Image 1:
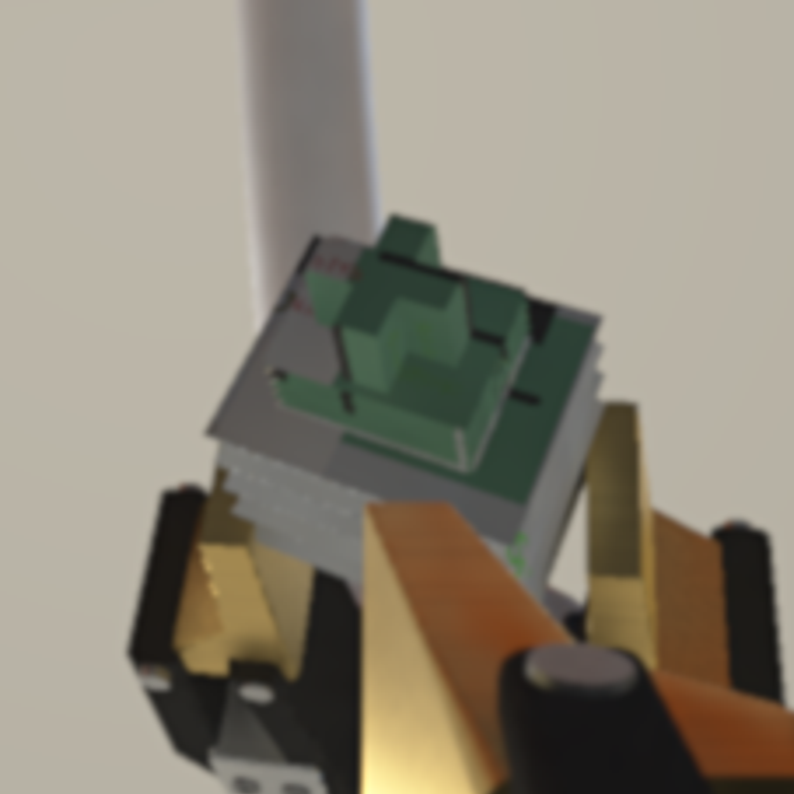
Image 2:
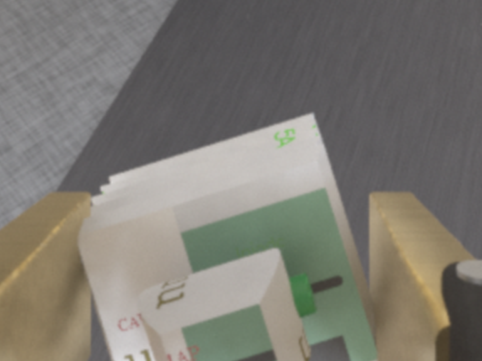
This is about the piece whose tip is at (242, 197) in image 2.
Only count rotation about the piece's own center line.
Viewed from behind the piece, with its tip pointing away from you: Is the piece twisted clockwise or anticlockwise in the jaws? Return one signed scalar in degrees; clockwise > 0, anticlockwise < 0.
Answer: -17
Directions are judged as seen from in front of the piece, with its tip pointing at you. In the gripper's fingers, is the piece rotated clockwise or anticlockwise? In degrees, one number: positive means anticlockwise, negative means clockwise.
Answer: -17
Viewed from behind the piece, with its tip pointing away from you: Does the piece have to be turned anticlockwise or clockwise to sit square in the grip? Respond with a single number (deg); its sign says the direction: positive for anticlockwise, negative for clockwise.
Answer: -17
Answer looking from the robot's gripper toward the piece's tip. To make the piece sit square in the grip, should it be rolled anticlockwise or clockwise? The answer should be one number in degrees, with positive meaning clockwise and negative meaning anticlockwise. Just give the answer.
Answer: +17
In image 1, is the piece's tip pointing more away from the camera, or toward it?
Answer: Toward
